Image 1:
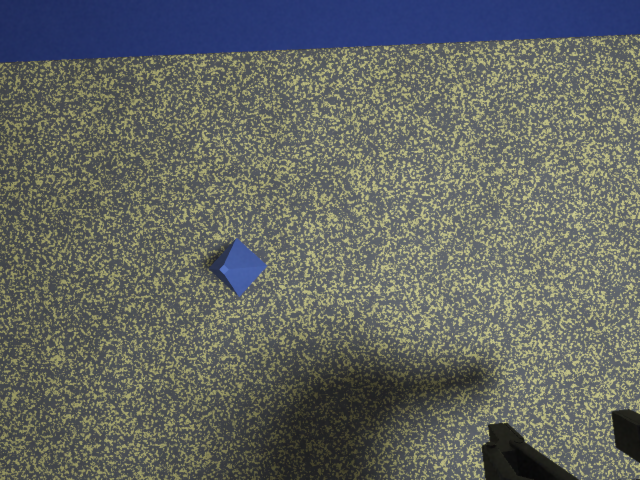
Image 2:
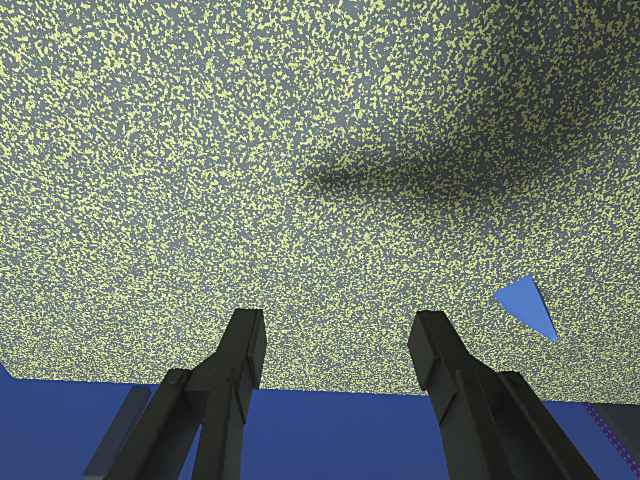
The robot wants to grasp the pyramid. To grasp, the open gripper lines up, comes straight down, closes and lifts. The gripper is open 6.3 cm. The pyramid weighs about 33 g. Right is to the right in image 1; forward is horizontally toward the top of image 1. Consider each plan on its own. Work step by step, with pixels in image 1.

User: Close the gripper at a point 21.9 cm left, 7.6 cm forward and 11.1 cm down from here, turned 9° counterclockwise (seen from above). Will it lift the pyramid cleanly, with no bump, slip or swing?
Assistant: Open fingertips: [200, 302] and [270, 282]
Their height above the table: 3.8 cm
Way in: clear.
The fingers overlap it by 0.4 cm from their tips.
They meet a corner or a slope.
That's too steep for friction to hold.
Answer: No.

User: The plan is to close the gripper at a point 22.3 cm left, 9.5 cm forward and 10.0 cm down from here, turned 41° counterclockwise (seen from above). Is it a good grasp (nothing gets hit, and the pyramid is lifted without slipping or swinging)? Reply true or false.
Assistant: Open fingertips: [203, 297] and [254, 243]
Their height above the table: 4.9 cm
Way in: clear.
The fingers overlap it by 1.0 cm from their tips.
Width at the pads: 1.0 cm
Once gripped, the pads press on it about 15° from head-on.
Weight: about 33 g
Center of mass: [234, 267], 0.0 cm horizontally from the middle of where it's gripped
The pads can hold that.
Answer: true

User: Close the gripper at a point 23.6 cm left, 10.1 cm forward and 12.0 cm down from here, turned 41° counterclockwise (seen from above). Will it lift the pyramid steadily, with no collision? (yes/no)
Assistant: Open fingertips: [195, 289] and [243, 237]
Their height above the table: 2.8 cm
Way in: clear.
The fingers overlap it by 3.0 cm from their tips.
Width at the pads: 2.3 cm
Once gripped, the pads press on it about 15° from head-on.
Weight: about 33 g
Center of mass: [234, 267], 0.6 cm horizontally from the middle of where it's gripped
The pads can hold that.
Answer: yes
